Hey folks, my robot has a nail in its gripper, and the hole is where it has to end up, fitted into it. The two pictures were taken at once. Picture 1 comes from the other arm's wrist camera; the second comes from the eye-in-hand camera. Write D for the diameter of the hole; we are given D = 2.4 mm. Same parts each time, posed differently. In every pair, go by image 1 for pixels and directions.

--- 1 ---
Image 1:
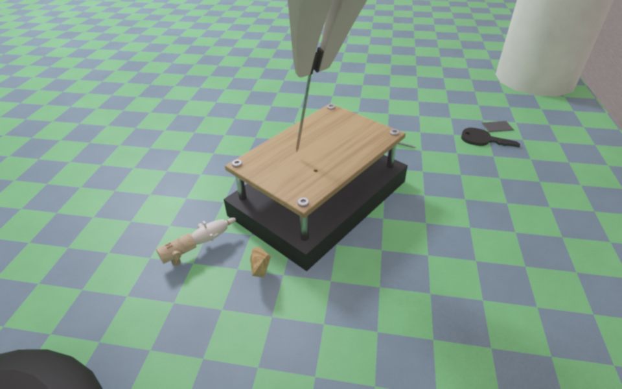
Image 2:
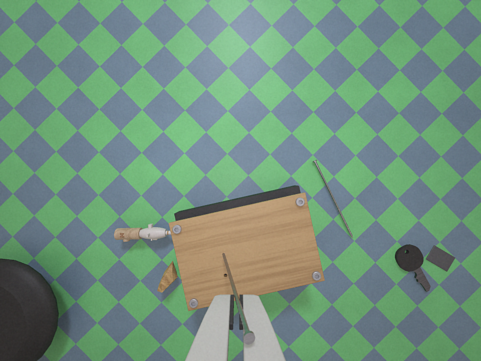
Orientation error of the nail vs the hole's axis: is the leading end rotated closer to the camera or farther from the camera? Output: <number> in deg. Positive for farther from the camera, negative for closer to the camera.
-4
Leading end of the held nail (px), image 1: [296, 152]
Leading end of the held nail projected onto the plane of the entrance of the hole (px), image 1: [296, 157]
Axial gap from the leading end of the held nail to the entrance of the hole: 3.9 mm

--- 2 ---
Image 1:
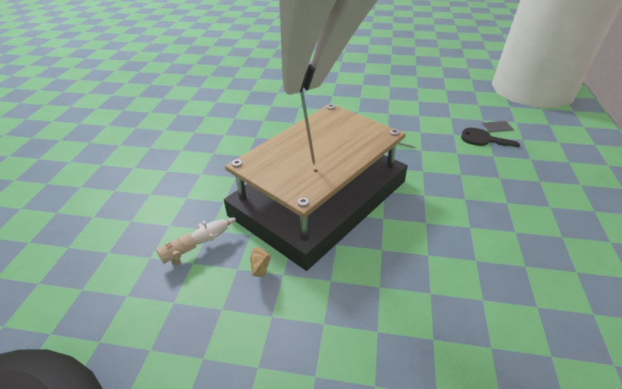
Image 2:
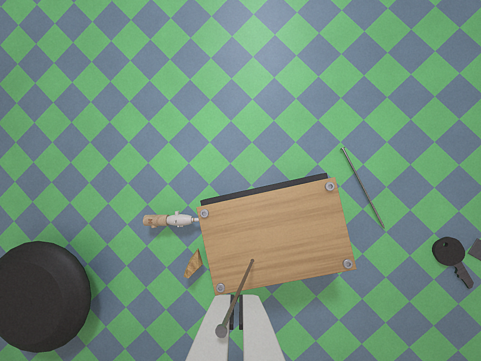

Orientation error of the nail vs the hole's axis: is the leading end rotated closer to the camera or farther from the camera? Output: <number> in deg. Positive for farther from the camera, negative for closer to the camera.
3
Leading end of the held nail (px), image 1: [314, 165]
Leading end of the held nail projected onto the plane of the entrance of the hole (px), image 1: [314, 168]
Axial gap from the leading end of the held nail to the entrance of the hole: 2.3 mm

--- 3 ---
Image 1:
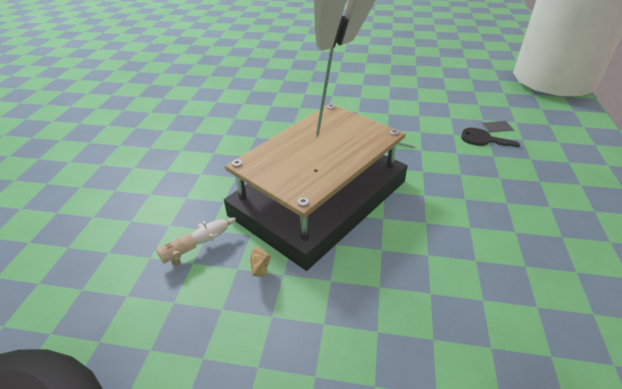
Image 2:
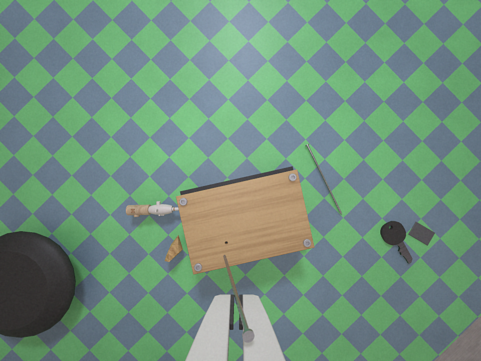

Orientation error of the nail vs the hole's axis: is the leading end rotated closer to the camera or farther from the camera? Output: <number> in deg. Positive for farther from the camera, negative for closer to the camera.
-5
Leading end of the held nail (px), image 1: [316, 138]
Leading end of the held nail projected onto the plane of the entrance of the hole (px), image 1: [317, 171]
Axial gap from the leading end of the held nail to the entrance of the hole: 23.6 mm
